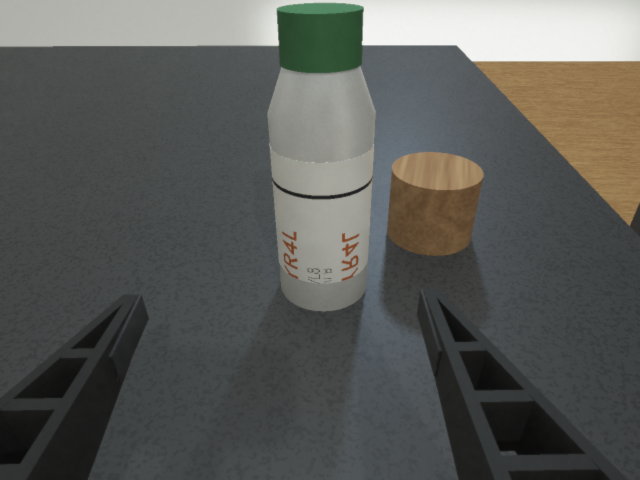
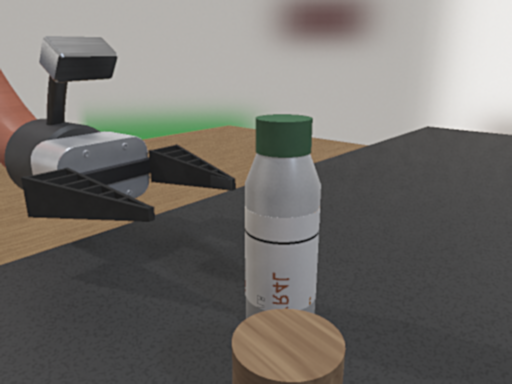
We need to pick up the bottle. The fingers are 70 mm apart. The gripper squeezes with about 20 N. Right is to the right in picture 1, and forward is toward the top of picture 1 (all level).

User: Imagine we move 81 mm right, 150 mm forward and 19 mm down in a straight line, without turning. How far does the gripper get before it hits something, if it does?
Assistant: About 70 mm
